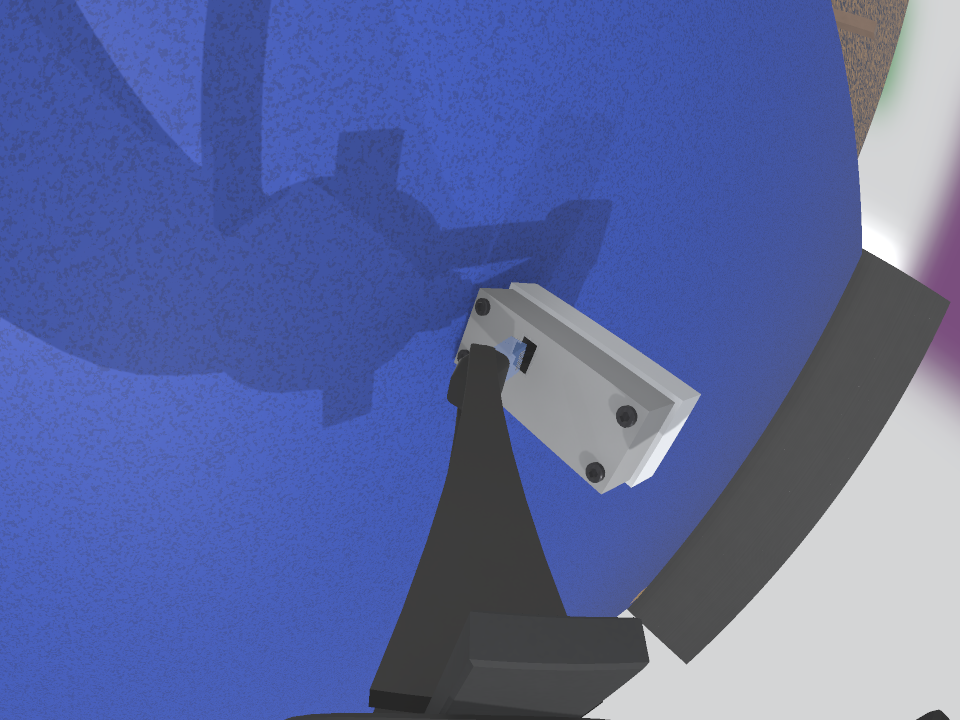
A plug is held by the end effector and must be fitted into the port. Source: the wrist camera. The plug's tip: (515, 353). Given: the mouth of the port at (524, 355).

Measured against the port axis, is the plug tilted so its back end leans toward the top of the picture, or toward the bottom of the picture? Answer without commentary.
Down

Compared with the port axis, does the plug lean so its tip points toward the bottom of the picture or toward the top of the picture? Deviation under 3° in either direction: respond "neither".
Up

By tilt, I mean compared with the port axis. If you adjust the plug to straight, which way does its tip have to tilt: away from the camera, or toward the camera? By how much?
Toward the camera, 8 degrees

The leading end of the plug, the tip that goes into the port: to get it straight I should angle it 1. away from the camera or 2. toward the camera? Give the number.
2

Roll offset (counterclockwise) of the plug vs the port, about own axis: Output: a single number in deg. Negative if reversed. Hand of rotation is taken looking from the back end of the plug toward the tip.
0

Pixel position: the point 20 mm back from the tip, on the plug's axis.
(483, 375)

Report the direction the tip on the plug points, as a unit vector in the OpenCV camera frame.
[0.56, -0.36, 0.75]

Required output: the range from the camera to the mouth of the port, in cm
17.9 cm

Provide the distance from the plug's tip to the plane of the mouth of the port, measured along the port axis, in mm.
4

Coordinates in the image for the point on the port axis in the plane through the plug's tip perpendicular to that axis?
(516, 356)

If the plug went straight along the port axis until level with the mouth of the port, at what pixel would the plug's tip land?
(523, 353)

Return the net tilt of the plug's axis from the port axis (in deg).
19
